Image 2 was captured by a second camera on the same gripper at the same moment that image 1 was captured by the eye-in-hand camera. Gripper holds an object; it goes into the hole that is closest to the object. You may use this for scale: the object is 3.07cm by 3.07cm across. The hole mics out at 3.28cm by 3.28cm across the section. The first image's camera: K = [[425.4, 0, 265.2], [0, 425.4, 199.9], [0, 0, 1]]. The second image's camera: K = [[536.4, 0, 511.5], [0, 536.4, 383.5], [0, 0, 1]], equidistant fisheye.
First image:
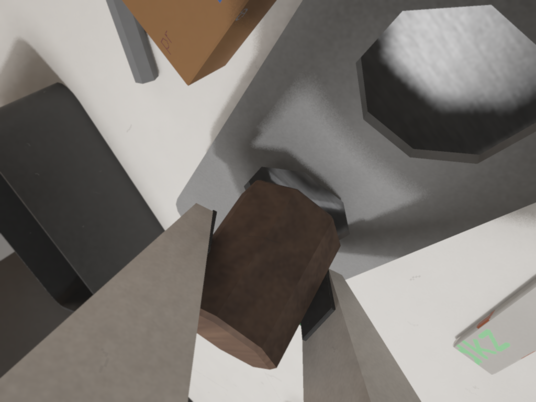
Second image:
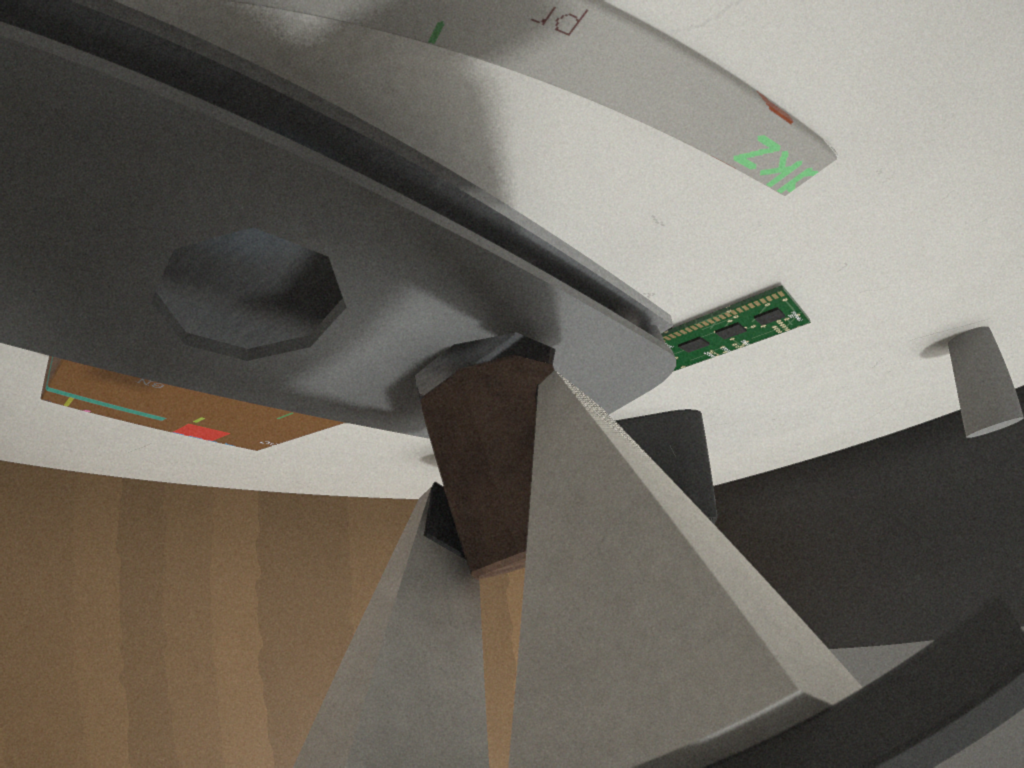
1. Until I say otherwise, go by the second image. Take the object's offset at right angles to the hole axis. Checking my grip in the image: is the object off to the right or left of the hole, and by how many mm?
Left, 1 mm
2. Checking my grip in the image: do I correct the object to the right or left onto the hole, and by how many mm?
Right, 1 mm
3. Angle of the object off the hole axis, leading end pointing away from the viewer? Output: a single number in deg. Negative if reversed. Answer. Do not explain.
-5
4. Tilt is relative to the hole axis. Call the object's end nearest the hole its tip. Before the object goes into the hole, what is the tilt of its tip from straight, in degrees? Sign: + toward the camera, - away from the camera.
+5°
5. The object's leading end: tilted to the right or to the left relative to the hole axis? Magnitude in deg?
4 deg left
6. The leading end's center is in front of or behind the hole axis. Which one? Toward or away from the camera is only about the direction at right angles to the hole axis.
in front
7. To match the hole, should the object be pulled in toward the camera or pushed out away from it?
Pushed out
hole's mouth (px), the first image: (295, 209)
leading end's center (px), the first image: (291, 216)
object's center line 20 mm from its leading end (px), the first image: (257, 271)
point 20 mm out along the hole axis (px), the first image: (265, 261)
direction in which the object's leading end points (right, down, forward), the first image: [0.49, -0.74, 0.45]
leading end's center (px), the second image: (485, 389)
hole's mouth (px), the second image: (486, 377)
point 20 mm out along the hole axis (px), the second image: (505, 454)
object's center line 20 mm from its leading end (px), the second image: (512, 469)
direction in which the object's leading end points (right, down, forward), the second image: [-0.31, -0.87, 0.38]
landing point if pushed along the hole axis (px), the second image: (482, 376)
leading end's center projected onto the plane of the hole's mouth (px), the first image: (296, 207)
